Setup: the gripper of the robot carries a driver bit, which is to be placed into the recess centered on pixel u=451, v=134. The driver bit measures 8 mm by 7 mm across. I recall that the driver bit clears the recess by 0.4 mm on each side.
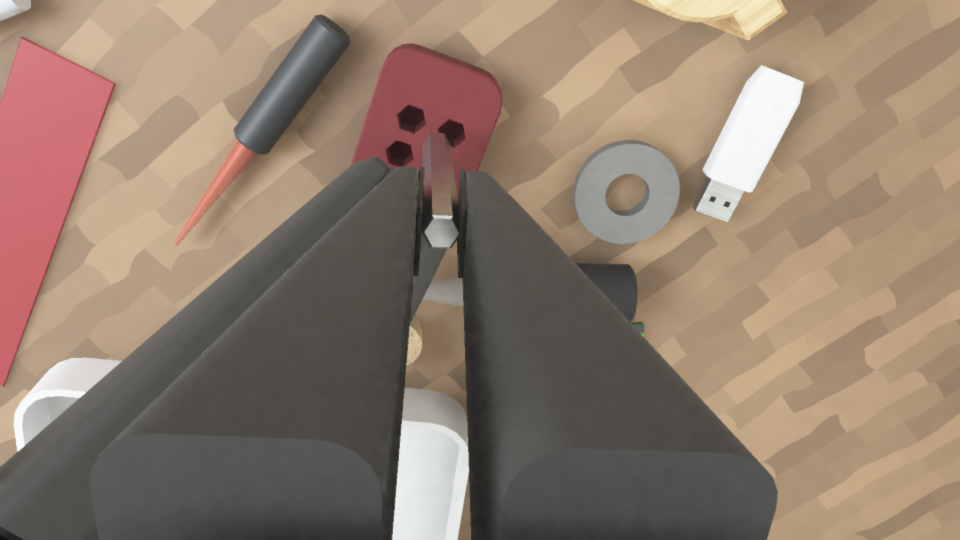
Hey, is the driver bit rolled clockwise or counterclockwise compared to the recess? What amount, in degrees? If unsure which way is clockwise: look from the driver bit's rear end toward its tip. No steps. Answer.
17° counterclockwise
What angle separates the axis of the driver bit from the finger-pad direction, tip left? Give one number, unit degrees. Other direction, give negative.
1
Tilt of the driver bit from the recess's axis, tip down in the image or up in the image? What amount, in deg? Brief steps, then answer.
Tip at (436, 144)
50 mm back along its center line: (439, 197)
If it were straight, that would be at (434, 202)
The difference has a component of 5.4 px up in the image
At about 4.18 px/mm, that's 5.4 / 4.18 = 1.3 mm
Its rear end leans asin(1.3 / 50) = 1° that way, so its tip points down in the image
Answer: 1° down
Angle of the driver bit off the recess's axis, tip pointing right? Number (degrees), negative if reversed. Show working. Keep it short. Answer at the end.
Tip at (436, 144)
50 mm back along its center line: (439, 197)
If it were straight, that would be at (434, 202)
The difference has a component of 5.4 px right
At about 4.42 px/mm, that's 5.4 / 4.42 = 1.2 mm
Its rear end leans asin(1.2 / 50) = 1° that way, so its tip points left
Answer: -1
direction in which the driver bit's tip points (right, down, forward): [-0.07, -0.39, 0.92]
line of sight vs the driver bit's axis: 14°
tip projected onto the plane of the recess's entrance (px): (436, 134)
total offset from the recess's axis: 4.5 mm
